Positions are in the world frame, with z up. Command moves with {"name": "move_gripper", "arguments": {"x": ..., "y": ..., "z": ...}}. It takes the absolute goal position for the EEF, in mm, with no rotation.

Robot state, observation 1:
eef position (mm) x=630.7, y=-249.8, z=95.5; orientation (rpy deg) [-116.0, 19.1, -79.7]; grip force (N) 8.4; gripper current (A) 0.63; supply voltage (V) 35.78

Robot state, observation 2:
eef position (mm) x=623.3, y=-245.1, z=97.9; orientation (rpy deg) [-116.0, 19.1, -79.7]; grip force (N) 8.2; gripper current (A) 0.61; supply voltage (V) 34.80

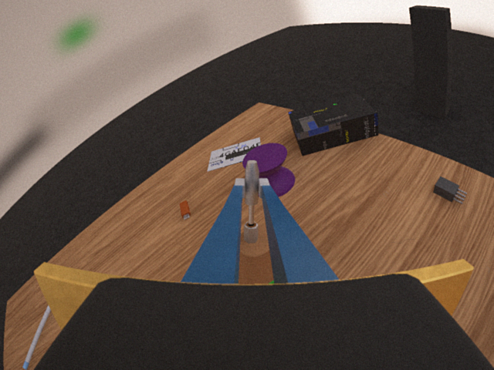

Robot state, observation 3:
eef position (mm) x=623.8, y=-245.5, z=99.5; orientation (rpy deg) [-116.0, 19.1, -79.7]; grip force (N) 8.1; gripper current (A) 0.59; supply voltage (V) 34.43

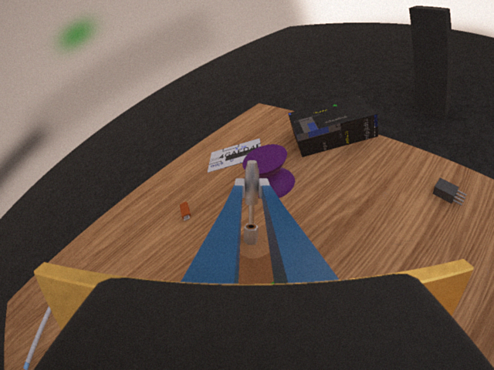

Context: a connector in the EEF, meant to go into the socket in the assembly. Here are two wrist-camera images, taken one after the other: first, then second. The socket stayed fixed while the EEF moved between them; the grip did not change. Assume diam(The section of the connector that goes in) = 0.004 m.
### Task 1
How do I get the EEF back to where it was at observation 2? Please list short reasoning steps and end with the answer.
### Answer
Now at x=623.8, y=-245.5, z=99.5
Move by x=-0.5, y=0.4, z=-1.6
x: 623.8 - 0.5 = 623.3
y: -245.5 + 0.4 = -245.1
z: 99.5 - 1.6 = 97.9
=> {"name": "move_gripper", "arguments": {"x": 623.3, "y": -245.1, "z": 97.9}}
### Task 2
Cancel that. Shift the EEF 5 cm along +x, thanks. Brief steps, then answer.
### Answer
Now at x=623.8, y=-245.5, z=99.5
Move by x=50.0, y=0.0, z=0.0
x: 623.8 + 50.0 = 673.8
y: -245.5 + 0.0 = -245.5
z: 99.5 + 0.0 = 99.5
=> {"name": "move_gripper", "arguments": {"x": 673.8, "y": -245.5, "z": 99.5}}
